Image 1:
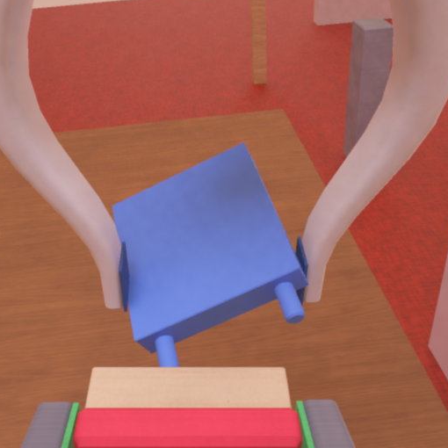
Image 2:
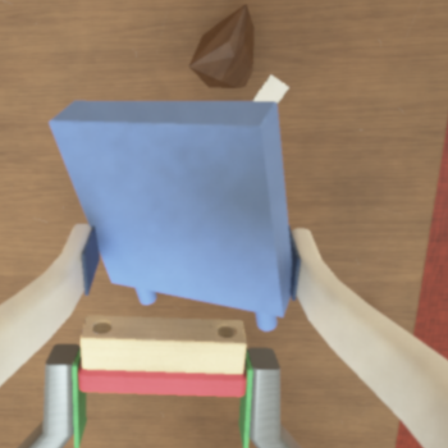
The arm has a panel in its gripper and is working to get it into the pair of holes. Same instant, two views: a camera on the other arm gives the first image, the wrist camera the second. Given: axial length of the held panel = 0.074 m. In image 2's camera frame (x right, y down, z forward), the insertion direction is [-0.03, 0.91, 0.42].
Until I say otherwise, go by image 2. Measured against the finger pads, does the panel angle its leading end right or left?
right
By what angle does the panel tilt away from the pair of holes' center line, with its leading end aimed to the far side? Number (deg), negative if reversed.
12
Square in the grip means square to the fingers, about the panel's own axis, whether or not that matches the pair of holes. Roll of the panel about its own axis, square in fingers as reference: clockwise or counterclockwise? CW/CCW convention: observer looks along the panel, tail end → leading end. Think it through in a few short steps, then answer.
Across its leading end, its midline runs from (141, 297) to (276, 326)
Square in the fingers, that would run from (133, 318) to (278, 302)
So it's rolled about 23° clockwise
=> clockwise
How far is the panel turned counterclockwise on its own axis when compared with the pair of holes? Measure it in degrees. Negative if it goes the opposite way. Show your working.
Across its leading end, its midline runs from (141, 297) to (276, 326)
Matched to the pair of holes, that would run from (133, 321) to (278, 300)
So it's rolled about 25° clockwise
=> -25
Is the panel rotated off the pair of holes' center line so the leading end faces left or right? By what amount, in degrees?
13° right
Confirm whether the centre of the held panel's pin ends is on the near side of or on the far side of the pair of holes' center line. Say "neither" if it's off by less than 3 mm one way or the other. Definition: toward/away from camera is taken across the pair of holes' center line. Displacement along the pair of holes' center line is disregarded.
neither
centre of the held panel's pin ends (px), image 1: (232, 346)
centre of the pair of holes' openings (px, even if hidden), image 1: (189, 380)
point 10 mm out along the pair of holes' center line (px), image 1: (189, 352)
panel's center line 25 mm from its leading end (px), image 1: (212, 281)
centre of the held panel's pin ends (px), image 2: (204, 310)
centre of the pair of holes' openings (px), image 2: (164, 328)
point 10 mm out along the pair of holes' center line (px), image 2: (164, 305)
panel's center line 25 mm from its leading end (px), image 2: (190, 255)
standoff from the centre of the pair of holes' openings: 10.1 mm
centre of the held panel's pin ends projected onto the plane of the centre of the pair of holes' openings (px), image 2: (202, 335)
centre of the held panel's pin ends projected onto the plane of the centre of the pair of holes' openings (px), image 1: (234, 374)
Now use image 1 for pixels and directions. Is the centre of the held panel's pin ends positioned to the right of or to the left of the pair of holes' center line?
right
